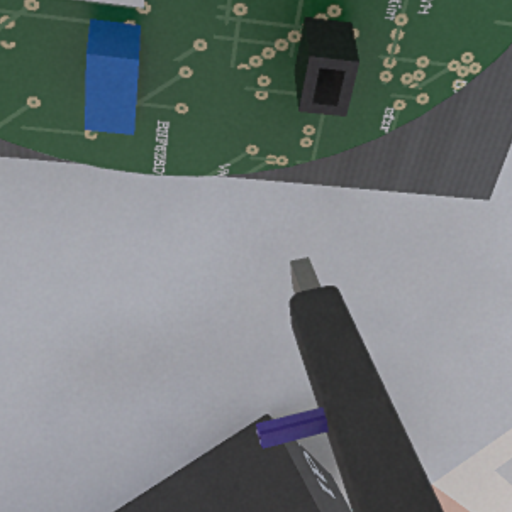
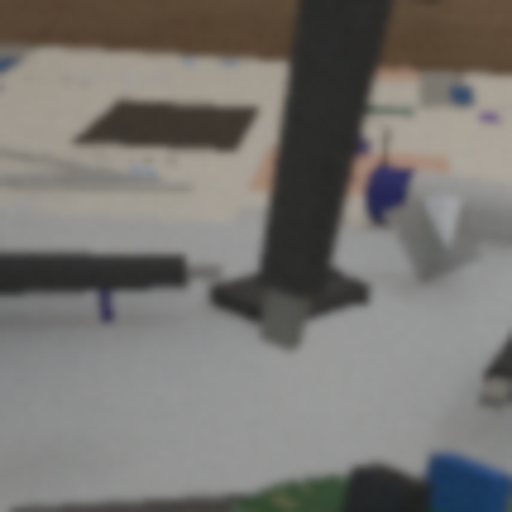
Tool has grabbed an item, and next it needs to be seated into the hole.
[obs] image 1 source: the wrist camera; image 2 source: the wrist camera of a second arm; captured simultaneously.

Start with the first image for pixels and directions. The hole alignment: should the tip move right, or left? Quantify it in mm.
6.2 mm right
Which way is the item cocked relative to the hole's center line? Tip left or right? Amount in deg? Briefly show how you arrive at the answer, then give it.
Tip at [300, 271]
30 mm back along its center line: [370, 447]
If it were straight, that would be at [319, 465]
The difference has a component of 52.8 px right
At about 9.14 px/mm, that's 52.8 / 9.14 = 5.8 mm
Its rear end leans asin(5.8 / 30) = 11° that way, so its tip points left
Answer: 11° left
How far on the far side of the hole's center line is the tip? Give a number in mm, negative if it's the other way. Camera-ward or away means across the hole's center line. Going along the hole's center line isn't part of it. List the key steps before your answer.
The first image: tip at [300, 271], hole at [328, 87]
The second image: tip at [279, 344], hole at [394, 473]
Let g be the gap along the axis, d the offset away from the first image's camera, and s the offset to the right in the first image
s ≈ -6.2 mm
In the first image it looks 22.4 mm out along the axis: 0.59 g + 0.81 d + 0.03 s = 22.4
In the second image it looks 12.1 mm out along the axis: 0.98 g + 0.07 d - 0.2 s = 12.1
Solving: g = 9.6 mm, d = 20.9 mm
Answer: 20.9
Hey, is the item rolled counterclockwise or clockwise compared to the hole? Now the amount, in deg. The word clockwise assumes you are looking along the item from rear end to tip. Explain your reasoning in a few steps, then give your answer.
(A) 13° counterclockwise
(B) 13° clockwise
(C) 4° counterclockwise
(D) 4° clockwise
Across its tip, its midline runs from [290, 273] to [309, 269]
Matched to the hole, that would run from [290, 271] to [309, 270]
So it's rolled about 13° counterclockwise
Answer: A
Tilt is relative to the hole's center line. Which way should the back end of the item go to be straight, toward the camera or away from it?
Away from the camera, by 3°.
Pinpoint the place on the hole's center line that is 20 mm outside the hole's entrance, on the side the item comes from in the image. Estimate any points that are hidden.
[344, 198]
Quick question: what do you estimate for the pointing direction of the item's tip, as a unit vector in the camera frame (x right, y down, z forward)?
[-0.31, -0.67, 0.67]
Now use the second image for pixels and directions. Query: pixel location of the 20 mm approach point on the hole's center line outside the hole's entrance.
[437, 307]
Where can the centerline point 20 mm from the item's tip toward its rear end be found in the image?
[310, 187]
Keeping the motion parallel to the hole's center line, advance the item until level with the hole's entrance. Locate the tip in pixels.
[261, 417]
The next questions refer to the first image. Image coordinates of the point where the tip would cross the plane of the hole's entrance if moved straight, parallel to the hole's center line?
[295, 221]
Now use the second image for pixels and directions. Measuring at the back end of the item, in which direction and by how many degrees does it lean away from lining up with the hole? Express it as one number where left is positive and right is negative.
+2°
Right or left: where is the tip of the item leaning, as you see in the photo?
right
